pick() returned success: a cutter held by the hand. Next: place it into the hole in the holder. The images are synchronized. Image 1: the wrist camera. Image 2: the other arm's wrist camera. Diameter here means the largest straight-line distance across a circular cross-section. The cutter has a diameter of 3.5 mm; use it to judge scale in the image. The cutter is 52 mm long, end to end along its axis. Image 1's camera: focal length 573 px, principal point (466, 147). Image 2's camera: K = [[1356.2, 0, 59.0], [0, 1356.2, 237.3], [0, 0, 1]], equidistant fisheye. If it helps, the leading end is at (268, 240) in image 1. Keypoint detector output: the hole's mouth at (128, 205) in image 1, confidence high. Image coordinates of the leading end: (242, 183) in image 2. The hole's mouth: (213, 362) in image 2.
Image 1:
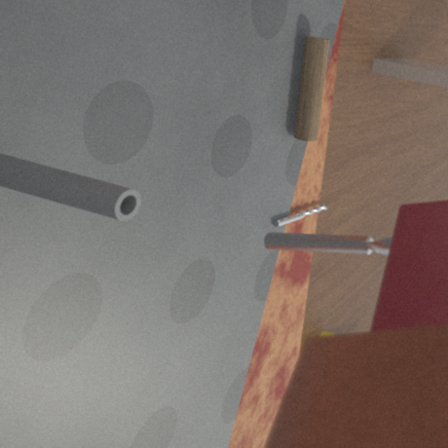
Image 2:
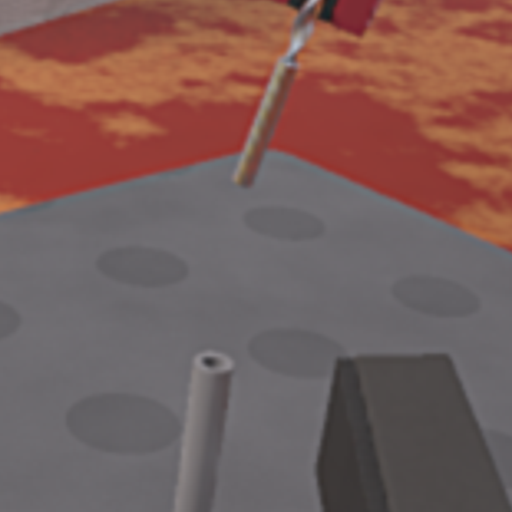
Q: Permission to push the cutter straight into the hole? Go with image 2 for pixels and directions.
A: No. Tilt the cutter's tail end 13.1° left and 3.3° away from the camera, pivoting on its leading end. Shift the cutter 1 mm left. Then slide it straight in.
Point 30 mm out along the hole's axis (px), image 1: (248, 238)
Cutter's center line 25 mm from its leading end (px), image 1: (378, 245)
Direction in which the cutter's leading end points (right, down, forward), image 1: [-0.96, 0.01, 0.28]
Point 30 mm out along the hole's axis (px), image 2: (233, 208)
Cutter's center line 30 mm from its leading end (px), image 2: (304, 23)
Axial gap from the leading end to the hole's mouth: 35 mm
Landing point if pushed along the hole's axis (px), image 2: (218, 363)
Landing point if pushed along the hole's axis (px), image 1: (127, 201)
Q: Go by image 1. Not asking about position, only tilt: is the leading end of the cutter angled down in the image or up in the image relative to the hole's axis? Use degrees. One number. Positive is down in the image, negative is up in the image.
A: 10.6
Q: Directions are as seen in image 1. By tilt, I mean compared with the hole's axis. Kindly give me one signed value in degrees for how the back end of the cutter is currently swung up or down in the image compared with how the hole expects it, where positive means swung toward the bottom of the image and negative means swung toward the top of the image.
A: -10.6°
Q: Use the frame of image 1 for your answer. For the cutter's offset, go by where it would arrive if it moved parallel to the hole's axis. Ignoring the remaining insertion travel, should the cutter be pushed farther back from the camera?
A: Yes.
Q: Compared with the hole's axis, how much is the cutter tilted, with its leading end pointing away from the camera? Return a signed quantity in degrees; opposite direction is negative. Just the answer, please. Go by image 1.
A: 8.4
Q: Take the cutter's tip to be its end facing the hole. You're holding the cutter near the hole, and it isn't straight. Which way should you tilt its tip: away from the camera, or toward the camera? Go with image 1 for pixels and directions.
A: toward
